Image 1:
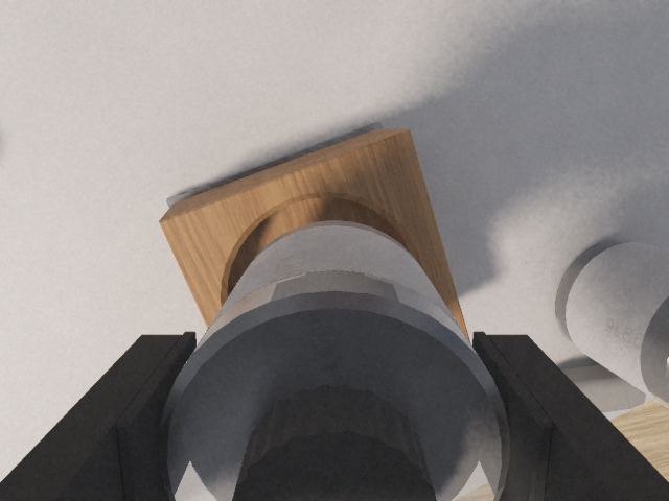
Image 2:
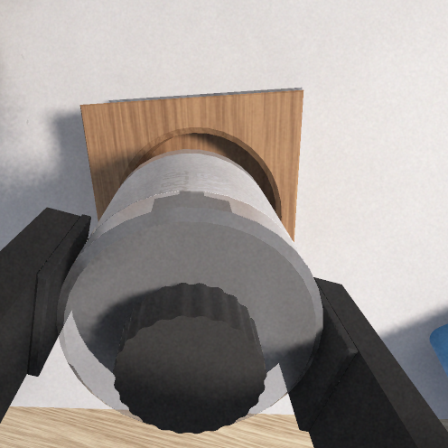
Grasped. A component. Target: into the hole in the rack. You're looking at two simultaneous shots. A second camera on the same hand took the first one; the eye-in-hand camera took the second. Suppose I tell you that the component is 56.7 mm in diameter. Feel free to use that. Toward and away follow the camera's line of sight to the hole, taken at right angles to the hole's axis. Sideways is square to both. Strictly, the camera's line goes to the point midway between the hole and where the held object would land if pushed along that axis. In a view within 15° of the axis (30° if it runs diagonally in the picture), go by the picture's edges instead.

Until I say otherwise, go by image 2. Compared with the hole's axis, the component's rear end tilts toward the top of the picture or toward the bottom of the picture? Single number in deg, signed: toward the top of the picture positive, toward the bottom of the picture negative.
-4
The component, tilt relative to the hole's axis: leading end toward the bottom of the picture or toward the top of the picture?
up
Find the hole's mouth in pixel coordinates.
[196, 217]
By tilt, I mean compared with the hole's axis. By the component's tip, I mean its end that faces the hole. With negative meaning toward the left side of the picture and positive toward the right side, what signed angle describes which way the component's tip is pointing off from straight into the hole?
-10°
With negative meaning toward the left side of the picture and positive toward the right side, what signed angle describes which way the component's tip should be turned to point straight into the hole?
+10°
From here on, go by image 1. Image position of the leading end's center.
[334, 316]
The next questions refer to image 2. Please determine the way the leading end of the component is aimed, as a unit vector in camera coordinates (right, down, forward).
[0.00, -0.50, 0.87]
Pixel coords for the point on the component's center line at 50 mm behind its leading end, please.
[189, 303]
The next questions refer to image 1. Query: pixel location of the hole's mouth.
[325, 294]
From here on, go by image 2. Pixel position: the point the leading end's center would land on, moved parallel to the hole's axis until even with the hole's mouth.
[198, 218]
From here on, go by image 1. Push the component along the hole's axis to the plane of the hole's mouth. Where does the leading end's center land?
[323, 295]
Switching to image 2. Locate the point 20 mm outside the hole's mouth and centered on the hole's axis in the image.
[187, 232]
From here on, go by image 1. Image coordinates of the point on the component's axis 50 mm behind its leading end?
[334, 410]
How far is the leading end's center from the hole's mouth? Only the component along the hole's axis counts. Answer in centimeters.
2.0 cm
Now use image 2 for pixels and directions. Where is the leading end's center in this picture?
[189, 232]
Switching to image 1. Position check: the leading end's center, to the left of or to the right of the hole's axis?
left
